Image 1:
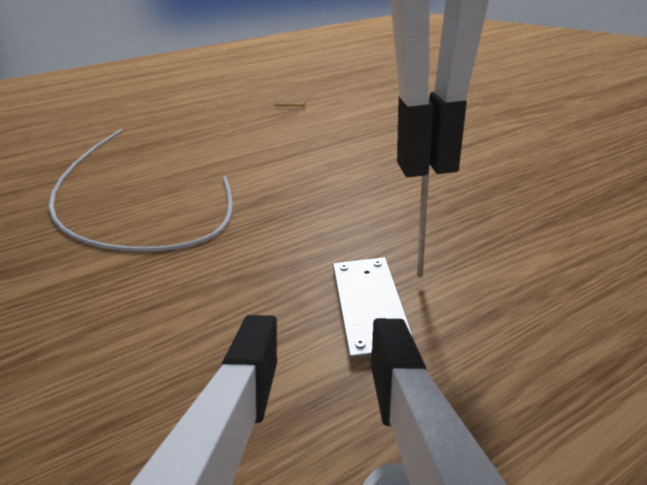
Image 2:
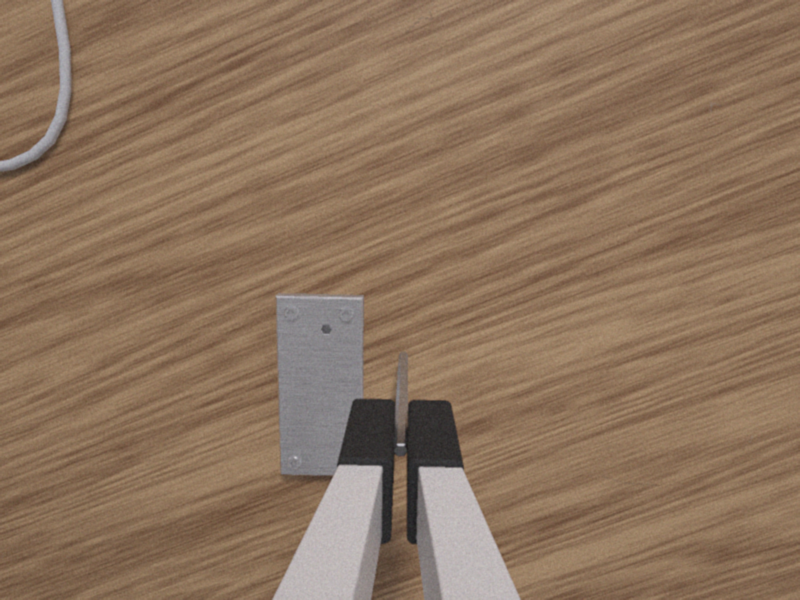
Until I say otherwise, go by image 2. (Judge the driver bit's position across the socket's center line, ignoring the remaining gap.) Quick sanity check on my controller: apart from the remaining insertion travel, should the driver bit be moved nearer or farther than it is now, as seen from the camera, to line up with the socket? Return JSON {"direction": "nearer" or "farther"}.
{"direction": "nearer"}
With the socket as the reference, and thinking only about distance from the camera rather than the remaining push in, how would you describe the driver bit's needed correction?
Closer to the camera
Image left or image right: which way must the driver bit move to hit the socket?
Image left
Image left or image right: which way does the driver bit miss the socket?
Image right
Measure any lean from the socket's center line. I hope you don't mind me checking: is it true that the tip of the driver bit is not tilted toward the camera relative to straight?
Yes
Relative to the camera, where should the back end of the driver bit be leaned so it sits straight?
Away from the camera
